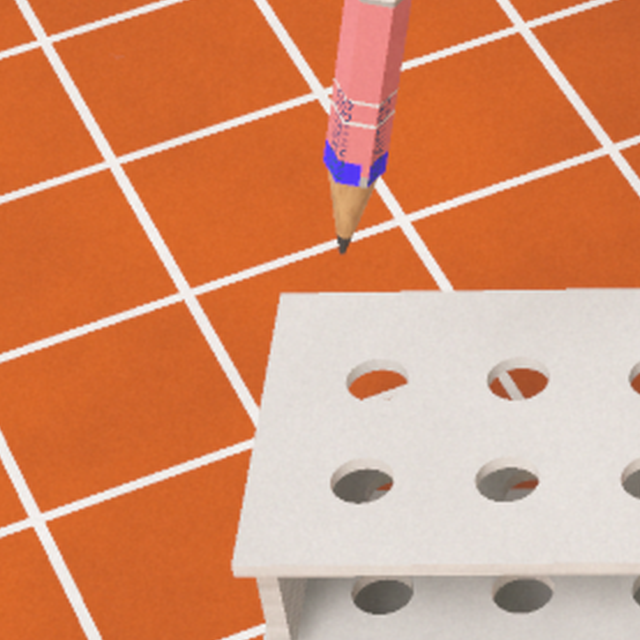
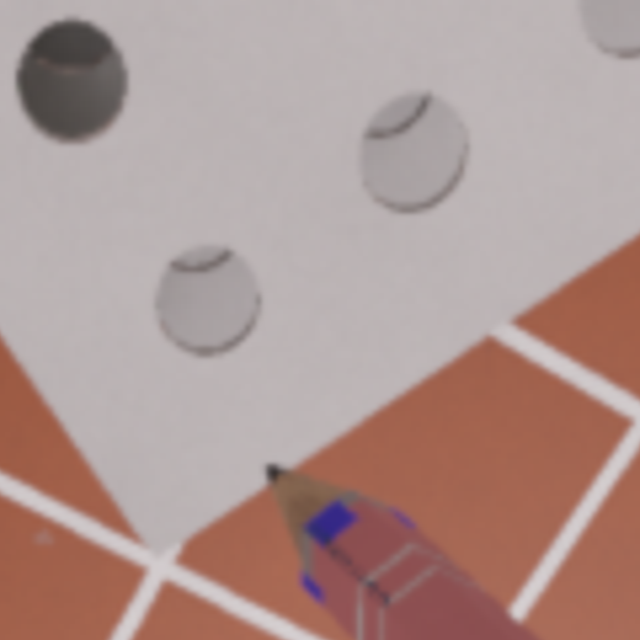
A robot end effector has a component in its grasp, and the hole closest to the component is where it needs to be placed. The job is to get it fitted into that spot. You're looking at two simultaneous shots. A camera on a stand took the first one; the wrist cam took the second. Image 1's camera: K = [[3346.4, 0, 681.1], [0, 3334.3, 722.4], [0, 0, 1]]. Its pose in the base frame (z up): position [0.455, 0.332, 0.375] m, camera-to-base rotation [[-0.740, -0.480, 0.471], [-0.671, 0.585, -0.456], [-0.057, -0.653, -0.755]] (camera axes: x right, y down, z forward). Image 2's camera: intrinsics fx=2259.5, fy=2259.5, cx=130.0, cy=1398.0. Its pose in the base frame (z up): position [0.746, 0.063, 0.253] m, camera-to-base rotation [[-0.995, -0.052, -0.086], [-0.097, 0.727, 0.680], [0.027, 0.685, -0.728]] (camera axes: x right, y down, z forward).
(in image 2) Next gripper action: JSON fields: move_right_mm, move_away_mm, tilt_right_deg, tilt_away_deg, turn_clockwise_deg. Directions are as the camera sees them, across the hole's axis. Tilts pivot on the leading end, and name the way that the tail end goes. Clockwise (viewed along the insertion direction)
{"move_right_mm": -2.6, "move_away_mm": 1.2, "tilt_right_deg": -15, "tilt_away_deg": -1, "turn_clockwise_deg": 0}
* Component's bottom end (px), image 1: [342, 252]
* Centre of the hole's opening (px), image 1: [362, 480]
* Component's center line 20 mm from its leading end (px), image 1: [357, 147]
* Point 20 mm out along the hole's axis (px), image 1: [343, 377]
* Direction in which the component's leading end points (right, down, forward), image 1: [-0.18, 0.55, 0.82]
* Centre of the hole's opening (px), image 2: [207, 301]
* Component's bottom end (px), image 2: [269, 468]
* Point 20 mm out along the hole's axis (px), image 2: [220, 383]
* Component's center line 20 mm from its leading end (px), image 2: [367, 565]
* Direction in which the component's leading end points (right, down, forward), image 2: [-0.28, -0.62, 0.73]
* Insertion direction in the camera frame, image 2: [-0.03, -0.68, 0.73]
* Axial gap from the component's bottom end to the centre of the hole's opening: 42 mm
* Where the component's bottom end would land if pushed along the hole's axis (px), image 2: [234, 281]
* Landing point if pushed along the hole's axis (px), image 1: [382, 479]
